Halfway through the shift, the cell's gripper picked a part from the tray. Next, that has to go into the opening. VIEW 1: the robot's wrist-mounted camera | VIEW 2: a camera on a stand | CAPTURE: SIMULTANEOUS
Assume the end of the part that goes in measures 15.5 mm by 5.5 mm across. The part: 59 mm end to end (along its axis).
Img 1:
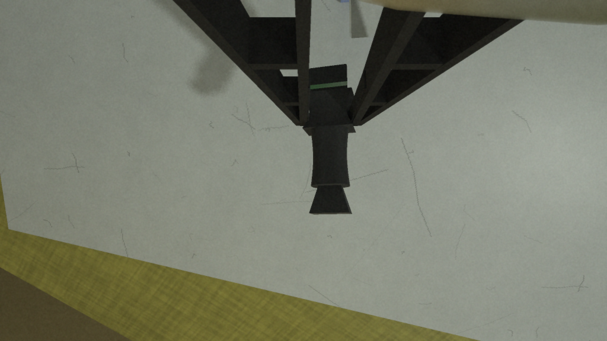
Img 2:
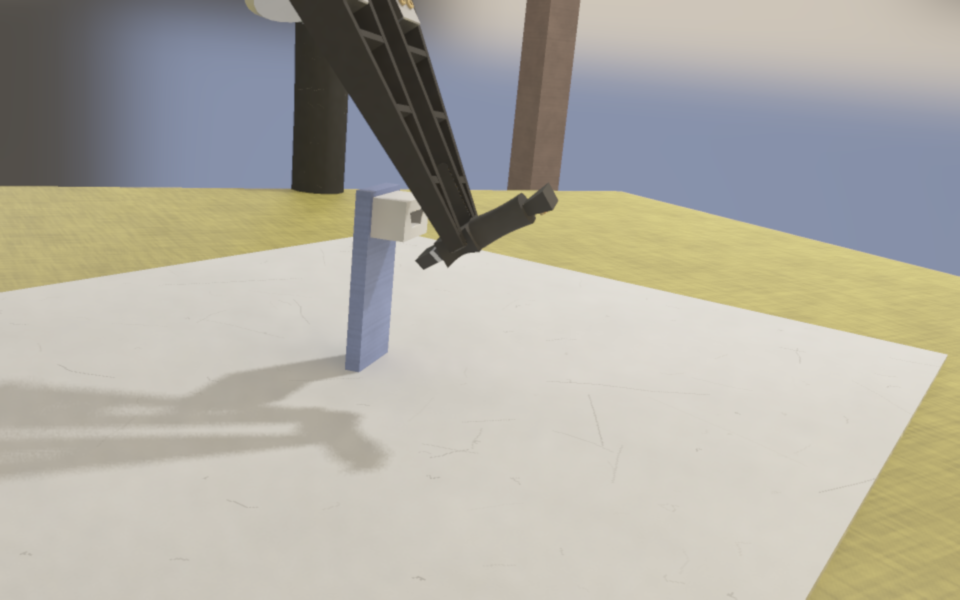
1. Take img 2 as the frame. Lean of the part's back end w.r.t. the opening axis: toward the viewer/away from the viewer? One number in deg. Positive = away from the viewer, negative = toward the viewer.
-8
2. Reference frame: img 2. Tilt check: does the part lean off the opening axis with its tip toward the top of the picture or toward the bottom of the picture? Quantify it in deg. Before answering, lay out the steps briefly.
Tip at x=423, y=260
50 mm back along its center line: x=531, y=206
If it were straight, that would be at x=544, y=280
The difference has a component of 71.1 px toward the top of the picture
At about 2.62 px/mm, that's 71.1 / 2.62 = 27.1 mm
Its back end leans asin(27.1 / 50) = 33° that way, so its tip points toward the bottom of the picture
=> 33 deg down
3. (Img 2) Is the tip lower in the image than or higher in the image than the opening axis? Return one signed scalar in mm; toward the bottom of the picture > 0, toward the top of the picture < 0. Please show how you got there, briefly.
Tip at x=423, y=260, opening at x=416, y=218
Gap along the axis ≈ 12.0 mm
Pushed straight in, it lands at x=395, y=256
Its miss has a component of 41.0 px toward the bottom of the picture
Scale that way ≈ 2.43 px/mm
Offset = 41.0 / 2.43 = 16.9 mm
=> +16.9
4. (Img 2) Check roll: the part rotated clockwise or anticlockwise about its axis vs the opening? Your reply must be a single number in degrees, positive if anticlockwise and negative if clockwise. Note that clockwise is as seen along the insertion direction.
+9
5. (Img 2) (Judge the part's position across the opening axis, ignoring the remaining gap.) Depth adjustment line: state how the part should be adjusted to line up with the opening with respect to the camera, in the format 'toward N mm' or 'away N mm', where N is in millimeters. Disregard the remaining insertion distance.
away 19.2 mm
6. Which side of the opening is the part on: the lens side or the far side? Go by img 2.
the lens side
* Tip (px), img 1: x=328, y=69
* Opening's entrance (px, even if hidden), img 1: x=389, y=34
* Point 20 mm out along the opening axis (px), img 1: x=388, y=91
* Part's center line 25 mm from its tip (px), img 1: x=329, y=127
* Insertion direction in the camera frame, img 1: [-0.06, -0.92, -0.39]
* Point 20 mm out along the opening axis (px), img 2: x=461, y=224
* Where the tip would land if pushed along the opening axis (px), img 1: x=327, y=37
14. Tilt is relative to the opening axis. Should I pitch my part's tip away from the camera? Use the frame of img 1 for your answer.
No.
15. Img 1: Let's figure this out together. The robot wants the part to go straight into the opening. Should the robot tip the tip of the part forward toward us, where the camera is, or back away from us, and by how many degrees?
Forward toward us, 34 degrees.
